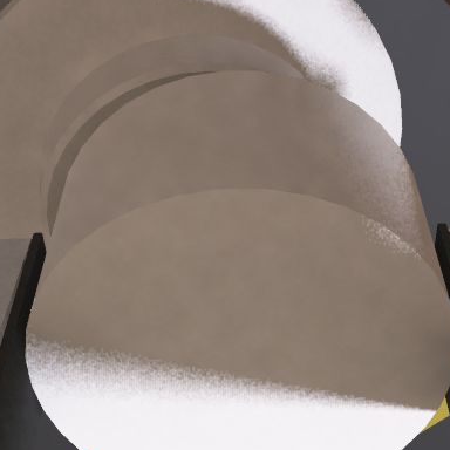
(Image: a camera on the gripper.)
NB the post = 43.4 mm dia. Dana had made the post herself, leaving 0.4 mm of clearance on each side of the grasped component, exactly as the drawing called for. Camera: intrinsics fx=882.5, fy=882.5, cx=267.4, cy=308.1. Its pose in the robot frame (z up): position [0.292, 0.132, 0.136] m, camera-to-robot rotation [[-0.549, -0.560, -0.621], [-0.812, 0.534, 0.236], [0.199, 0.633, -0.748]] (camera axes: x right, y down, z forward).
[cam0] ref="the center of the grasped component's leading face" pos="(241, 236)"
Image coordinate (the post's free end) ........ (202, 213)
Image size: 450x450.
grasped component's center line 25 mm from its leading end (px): (243, 367)
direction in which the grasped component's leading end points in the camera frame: [-0.03, -0.65, 0.76]
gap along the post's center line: 5.9 mm
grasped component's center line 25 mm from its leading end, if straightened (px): (281, 363)
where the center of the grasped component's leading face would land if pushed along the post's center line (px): (234, 212)
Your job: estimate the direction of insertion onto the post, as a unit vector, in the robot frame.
[0.00, 0.00, -1.00]
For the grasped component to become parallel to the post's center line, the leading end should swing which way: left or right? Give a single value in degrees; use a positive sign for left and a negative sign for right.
10
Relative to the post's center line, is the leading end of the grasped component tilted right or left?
right
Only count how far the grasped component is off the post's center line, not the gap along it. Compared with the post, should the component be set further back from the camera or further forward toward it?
Further forward
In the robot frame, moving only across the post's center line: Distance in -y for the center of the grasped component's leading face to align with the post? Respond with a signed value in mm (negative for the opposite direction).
-3.5
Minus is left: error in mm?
4.3 mm
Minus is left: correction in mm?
-4.3 mm
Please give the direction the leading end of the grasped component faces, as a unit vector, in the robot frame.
[-0.09, -0.15, -0.99]
